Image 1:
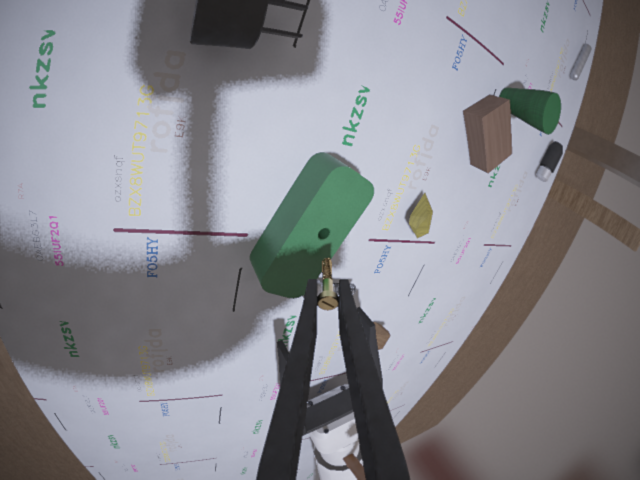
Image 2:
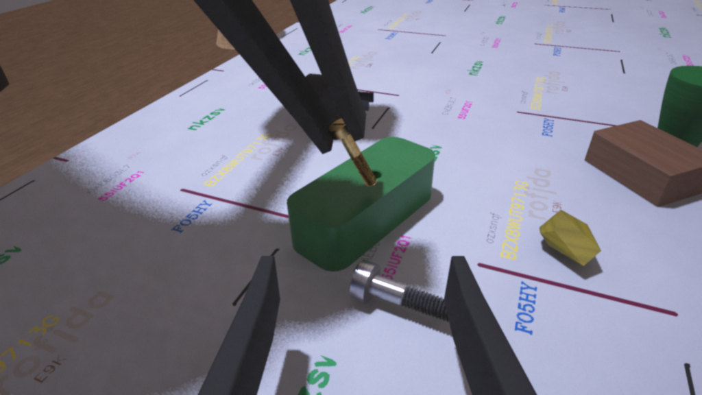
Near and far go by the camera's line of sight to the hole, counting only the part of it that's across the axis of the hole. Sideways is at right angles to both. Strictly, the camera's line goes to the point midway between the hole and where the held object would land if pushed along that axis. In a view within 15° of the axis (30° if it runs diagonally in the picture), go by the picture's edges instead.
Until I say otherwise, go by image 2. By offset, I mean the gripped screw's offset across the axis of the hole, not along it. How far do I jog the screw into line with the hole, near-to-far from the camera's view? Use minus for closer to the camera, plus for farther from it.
+14 mm
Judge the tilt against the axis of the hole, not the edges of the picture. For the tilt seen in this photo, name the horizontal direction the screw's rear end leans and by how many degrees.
Left, 25°
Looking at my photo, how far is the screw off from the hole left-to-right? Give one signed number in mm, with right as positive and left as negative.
-1 mm
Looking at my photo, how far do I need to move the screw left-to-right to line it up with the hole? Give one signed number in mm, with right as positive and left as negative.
+1 mm
